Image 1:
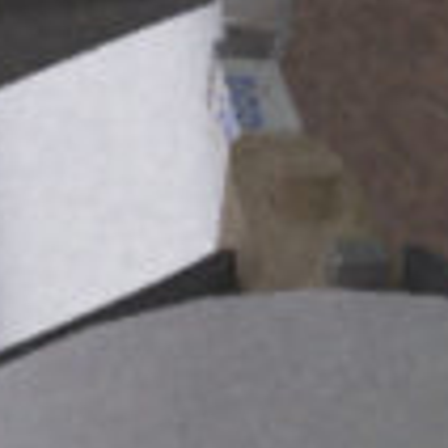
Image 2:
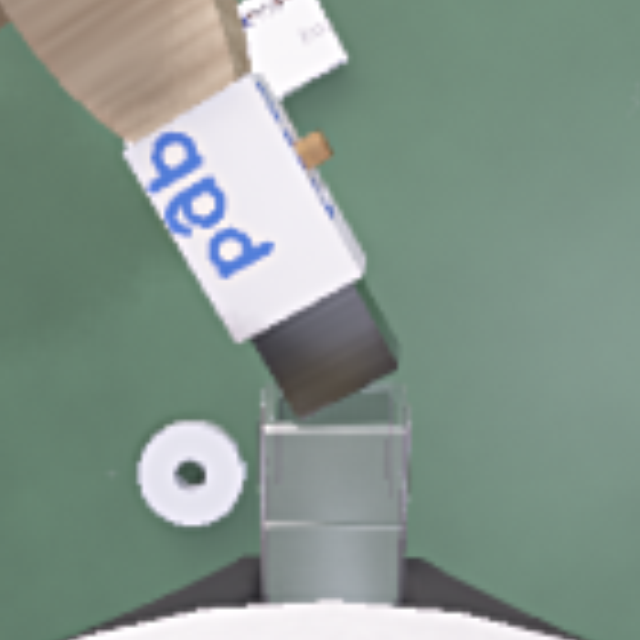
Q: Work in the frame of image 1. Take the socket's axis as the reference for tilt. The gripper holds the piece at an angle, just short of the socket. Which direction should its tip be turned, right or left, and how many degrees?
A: Right, 11 degrees
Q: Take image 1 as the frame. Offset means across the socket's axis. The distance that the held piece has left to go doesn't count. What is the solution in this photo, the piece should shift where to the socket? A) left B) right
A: B
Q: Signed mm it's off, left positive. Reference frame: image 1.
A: 3 mm
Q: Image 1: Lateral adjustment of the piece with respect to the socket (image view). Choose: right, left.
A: Right
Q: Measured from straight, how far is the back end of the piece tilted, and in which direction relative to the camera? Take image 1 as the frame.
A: 30°, toward the camera
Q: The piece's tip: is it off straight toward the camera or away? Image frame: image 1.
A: Away, by 30°.
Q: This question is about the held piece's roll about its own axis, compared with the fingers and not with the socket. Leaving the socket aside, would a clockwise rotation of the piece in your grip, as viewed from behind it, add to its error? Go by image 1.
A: Yes
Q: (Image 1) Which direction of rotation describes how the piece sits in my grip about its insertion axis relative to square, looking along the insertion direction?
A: Clockwise
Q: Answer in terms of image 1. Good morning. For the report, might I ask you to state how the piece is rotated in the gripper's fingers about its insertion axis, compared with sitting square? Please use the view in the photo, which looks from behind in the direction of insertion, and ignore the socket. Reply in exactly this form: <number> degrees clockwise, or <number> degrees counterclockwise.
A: 10 degrees clockwise
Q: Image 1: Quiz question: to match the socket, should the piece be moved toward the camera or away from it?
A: Toward it
